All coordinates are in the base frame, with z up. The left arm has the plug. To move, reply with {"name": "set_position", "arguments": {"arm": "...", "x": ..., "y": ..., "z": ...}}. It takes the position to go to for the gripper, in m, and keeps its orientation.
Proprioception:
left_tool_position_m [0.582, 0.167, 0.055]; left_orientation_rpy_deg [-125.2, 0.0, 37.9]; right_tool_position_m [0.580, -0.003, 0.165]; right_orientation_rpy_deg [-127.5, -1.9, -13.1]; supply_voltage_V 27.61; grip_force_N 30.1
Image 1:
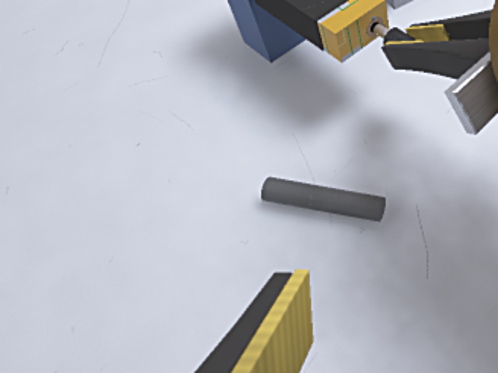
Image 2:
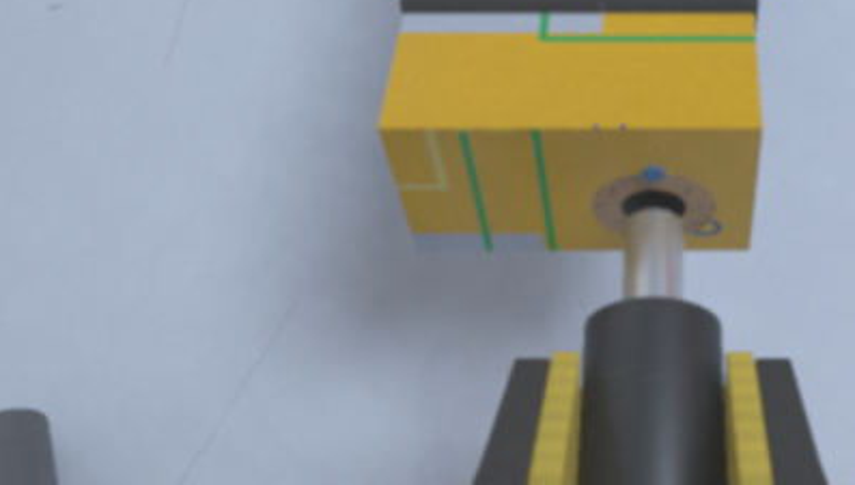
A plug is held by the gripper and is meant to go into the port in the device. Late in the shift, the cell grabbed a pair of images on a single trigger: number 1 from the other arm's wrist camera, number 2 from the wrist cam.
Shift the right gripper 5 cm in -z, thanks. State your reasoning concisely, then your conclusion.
Now at [0.580, -0.003, 0.165]
Move by [0.000, 0.000, -0.050]
x: 0.580 + 0.000 = 0.580
y: -0.003 + 0.000 = -0.003
z: 0.165 - 0.050 = 0.115
Final answer: {"name": "set_position", "arguments": {"arm": "right", "x": 0.580, "y": -0.003, "z": 0.115}}
